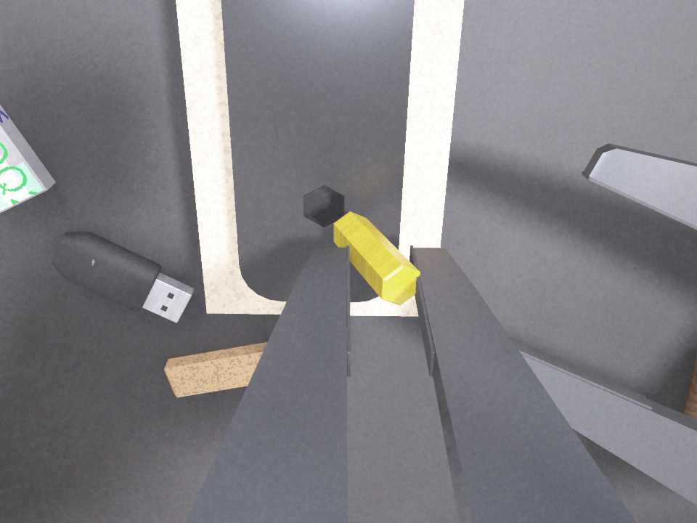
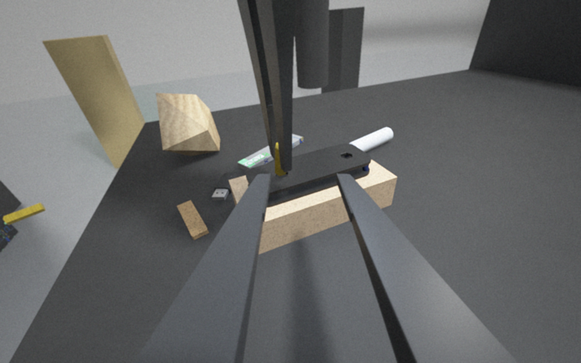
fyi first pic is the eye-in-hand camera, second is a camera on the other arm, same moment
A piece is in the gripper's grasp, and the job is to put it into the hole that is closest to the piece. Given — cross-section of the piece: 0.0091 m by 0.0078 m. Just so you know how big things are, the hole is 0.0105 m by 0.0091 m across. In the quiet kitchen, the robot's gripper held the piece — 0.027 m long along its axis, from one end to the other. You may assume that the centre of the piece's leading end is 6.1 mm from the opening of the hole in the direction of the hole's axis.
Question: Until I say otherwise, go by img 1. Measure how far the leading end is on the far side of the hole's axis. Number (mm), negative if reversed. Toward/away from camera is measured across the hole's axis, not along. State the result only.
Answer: 2
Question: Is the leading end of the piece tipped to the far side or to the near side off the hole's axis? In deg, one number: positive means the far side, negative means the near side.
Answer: 0
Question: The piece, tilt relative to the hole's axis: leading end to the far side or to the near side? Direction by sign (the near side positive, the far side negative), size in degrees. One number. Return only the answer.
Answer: 0
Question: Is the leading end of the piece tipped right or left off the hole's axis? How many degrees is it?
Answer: 21 degrees left
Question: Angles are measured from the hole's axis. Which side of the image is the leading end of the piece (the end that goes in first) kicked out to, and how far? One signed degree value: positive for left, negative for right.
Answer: 21°
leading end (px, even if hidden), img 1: (349, 228)
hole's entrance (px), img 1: (324, 207)
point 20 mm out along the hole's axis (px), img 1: (321, 246)
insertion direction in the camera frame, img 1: [0.00, -0.48, 0.88]
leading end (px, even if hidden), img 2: (280, 171)
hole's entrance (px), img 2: (281, 174)
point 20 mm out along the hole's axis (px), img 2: (279, 150)
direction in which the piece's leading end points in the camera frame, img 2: [-0.06, 0.57, 0.82]
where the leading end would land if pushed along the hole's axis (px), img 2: (281, 178)
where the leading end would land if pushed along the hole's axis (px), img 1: (349, 217)
